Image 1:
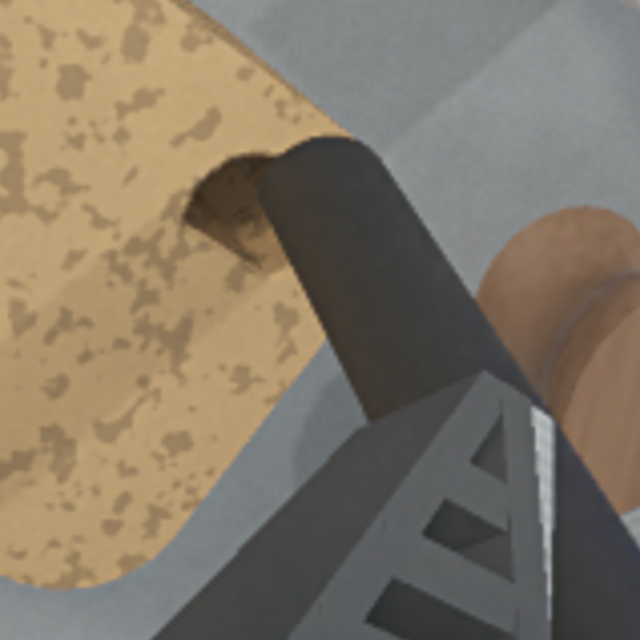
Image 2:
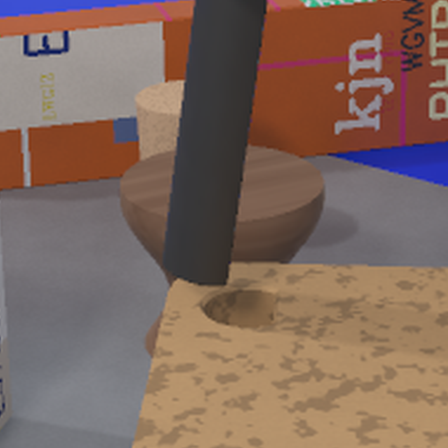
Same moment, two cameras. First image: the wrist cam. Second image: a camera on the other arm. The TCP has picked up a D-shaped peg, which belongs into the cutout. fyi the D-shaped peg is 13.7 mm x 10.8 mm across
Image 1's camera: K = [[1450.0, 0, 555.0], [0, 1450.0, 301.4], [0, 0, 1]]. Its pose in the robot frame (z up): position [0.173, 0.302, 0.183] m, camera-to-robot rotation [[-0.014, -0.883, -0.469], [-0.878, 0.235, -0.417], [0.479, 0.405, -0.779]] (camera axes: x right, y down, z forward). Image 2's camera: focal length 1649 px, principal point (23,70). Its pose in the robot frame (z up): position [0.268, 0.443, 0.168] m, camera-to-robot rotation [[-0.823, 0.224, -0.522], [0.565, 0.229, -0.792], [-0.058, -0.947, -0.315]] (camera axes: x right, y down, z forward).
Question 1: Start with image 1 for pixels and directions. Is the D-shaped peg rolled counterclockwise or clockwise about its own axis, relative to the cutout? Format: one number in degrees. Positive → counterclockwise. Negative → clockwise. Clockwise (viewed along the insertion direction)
0
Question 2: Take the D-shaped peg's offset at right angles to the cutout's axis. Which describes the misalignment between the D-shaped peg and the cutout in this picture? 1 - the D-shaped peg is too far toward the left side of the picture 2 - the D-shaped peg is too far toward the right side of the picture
2
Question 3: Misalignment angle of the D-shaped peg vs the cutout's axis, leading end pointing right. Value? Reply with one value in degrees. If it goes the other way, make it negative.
6
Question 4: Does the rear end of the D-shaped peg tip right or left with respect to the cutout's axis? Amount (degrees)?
6° left
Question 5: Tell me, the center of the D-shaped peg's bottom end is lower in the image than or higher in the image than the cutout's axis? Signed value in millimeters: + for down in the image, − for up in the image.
-4
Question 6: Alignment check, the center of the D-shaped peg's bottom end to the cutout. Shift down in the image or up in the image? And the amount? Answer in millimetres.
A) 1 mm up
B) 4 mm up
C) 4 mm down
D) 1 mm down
C
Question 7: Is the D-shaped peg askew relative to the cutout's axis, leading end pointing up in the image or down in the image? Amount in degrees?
6° up
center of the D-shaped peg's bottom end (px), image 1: (323,195)
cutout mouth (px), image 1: (253,221)
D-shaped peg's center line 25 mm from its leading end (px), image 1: (398,326)
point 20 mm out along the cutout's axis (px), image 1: (322,300)
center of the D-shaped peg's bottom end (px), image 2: (204,267)
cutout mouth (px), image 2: (248,305)
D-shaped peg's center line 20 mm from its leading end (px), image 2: (220,151)
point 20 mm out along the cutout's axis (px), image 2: (246,188)
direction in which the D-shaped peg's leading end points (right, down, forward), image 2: [-0.08, 0.94, 0.34]
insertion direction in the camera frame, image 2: [0.06, 0.95, 0.32]
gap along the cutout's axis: 6 mm
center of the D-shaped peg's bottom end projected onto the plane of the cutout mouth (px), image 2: (205,299)
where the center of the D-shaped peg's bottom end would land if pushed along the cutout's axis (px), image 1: (303,176)
